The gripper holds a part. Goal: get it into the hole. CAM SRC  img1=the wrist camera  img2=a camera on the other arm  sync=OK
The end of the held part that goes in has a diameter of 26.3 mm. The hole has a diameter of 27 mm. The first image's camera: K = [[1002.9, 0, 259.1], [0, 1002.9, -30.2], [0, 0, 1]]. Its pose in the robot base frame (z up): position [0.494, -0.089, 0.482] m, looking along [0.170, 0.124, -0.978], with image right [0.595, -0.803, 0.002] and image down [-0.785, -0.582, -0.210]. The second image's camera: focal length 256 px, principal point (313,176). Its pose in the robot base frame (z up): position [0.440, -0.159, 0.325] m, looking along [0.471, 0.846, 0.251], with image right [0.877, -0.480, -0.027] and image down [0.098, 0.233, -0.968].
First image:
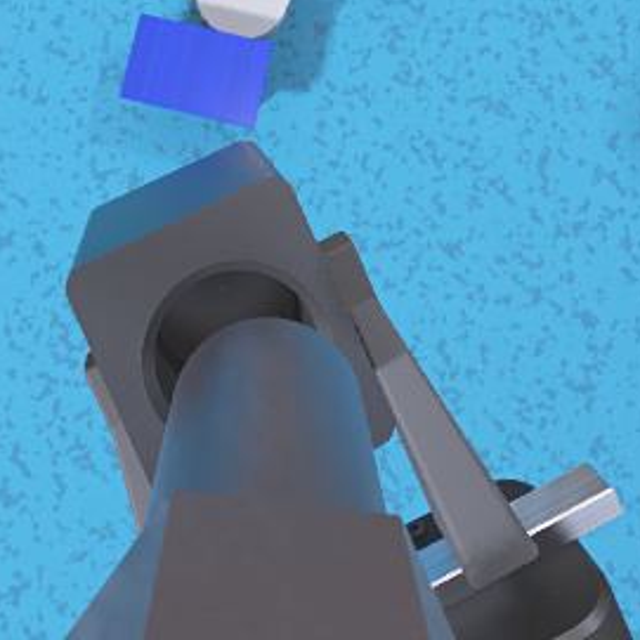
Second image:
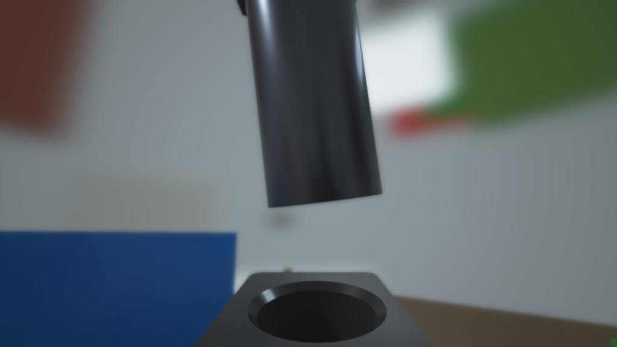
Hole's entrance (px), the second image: (316,303)
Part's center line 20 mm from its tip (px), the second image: (314,116)
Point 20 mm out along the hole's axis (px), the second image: (316,215)
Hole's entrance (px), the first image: (238,357)
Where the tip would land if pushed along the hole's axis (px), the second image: (325,305)
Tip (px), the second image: (325,200)
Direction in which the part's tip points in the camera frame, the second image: [0.12, 0.99, -0.07]
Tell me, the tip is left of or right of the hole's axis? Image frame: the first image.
Right
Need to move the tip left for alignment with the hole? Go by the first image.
Yes
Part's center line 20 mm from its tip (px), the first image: (267,487)
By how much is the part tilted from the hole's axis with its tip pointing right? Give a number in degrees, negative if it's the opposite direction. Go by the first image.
+7
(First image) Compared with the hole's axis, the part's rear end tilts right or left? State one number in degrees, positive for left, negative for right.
+7
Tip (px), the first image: (267,413)
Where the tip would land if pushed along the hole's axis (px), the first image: (251,356)
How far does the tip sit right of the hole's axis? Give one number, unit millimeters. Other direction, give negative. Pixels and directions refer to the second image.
+1.9
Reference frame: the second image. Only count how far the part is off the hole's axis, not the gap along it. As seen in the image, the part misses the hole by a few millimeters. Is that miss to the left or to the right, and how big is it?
To the right, 1.9 mm
